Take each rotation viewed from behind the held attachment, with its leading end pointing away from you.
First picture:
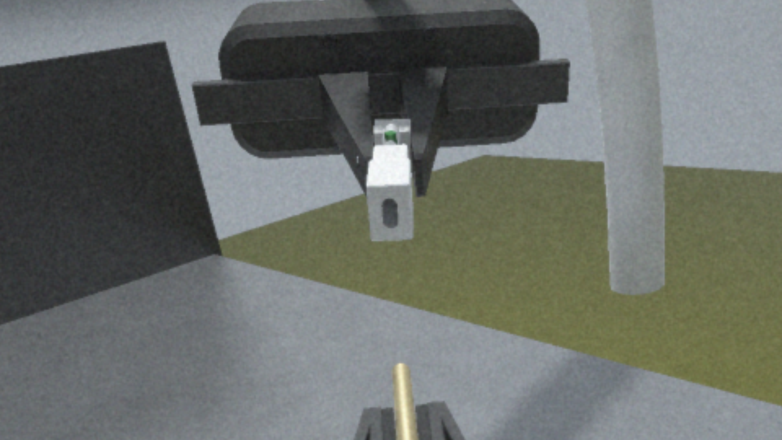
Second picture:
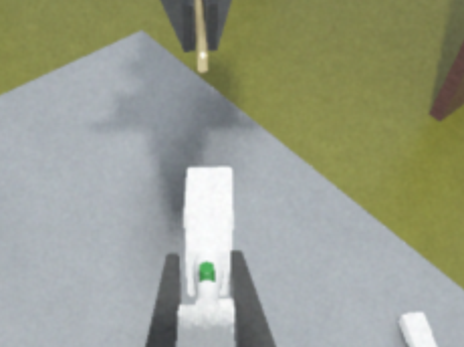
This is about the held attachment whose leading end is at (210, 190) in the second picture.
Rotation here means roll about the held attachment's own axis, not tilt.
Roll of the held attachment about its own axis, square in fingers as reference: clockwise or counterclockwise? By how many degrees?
0°
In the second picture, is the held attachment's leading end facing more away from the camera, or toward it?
Away
